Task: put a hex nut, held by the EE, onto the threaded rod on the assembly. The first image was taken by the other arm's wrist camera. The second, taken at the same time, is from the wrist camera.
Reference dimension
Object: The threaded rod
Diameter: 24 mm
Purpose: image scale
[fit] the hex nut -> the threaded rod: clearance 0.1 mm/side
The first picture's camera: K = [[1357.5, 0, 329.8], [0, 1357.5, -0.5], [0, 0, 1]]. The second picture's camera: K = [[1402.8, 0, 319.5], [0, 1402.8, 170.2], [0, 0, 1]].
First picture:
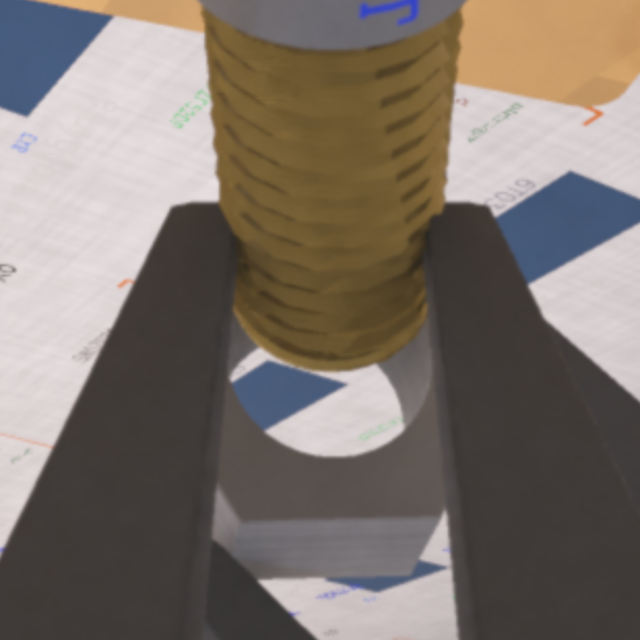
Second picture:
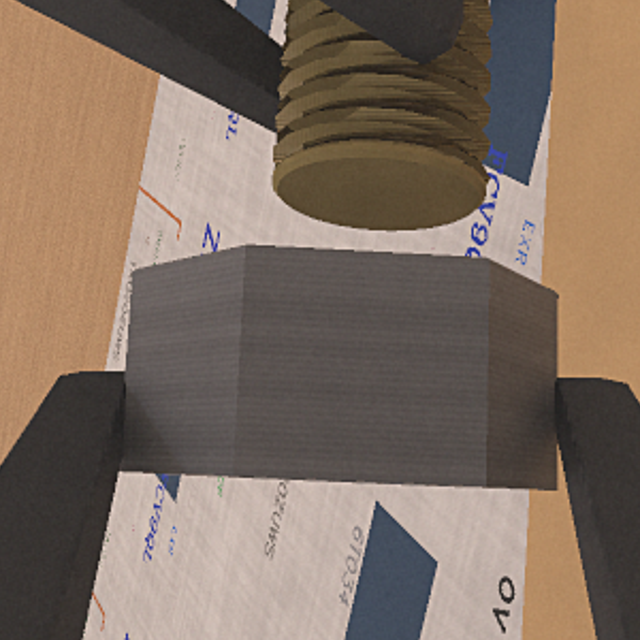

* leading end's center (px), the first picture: (330, 354)
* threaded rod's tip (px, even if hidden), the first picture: (331, 285)
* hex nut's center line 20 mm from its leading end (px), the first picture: (311, 421)
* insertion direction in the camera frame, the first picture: [0.00, -0.71, -0.70]
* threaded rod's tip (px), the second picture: (378, 196)
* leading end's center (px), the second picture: (347, 280)
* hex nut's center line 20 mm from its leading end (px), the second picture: (340, 477)
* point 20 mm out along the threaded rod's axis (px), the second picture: (367, 379)
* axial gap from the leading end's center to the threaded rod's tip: 10.0 mm
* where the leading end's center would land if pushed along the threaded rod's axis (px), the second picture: (353, 190)
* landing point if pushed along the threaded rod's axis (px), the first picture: (330, 307)
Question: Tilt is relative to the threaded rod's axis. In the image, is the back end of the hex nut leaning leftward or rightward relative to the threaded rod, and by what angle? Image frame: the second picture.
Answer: Rightward, 1.5°
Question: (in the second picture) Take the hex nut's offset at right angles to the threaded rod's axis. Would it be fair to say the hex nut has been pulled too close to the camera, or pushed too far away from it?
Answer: pulled
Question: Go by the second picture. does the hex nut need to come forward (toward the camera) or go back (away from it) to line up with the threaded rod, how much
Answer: back, 1.4 mm
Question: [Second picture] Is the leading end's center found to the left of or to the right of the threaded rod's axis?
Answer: left
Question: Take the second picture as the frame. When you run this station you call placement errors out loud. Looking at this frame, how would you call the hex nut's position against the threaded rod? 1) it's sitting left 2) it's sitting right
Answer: 1
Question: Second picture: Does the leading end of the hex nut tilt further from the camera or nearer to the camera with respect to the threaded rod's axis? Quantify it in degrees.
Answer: nearer, 9.2°
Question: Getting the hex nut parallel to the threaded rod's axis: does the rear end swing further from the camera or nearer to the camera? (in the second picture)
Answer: nearer
